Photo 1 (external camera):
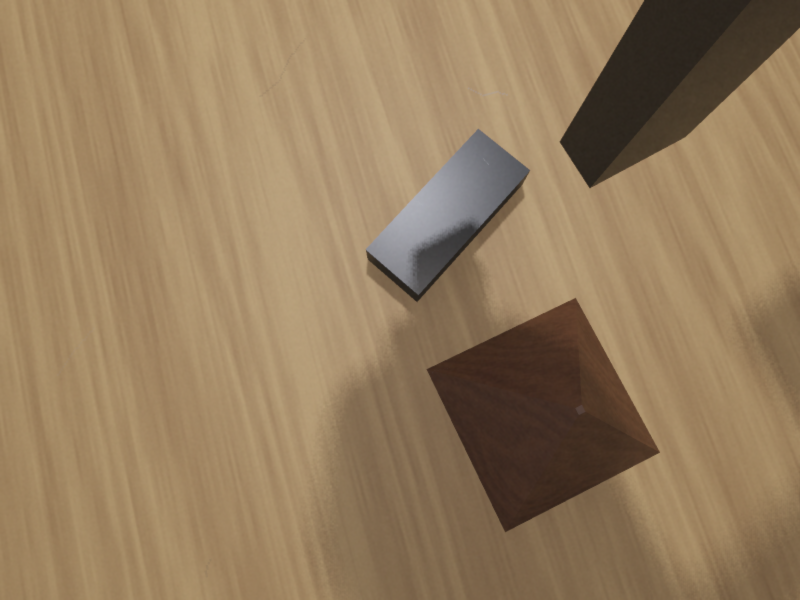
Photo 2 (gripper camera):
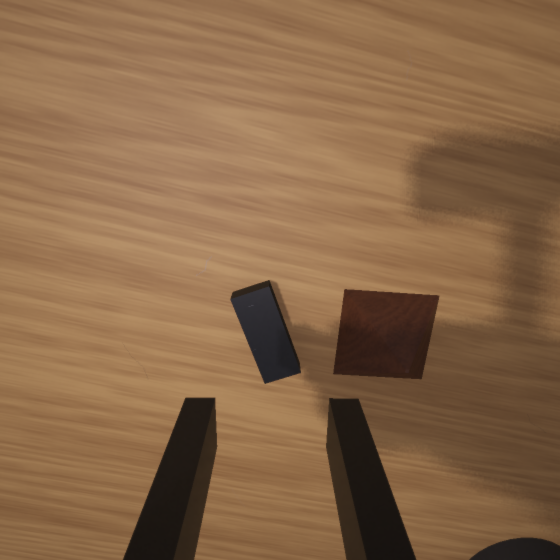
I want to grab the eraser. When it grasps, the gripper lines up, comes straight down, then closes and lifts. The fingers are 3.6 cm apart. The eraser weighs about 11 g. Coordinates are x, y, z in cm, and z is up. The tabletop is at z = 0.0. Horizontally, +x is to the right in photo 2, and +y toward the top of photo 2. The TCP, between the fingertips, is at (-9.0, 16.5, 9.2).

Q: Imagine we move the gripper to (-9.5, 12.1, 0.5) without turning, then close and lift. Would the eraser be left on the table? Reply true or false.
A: true

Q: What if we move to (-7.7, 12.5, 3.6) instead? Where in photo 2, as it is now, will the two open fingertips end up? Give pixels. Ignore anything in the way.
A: (262, 412) and (333, 412)

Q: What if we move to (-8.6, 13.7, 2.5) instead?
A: (246, 380) and (315, 380)

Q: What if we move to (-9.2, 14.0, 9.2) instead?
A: (213, 480) and (317, 480)
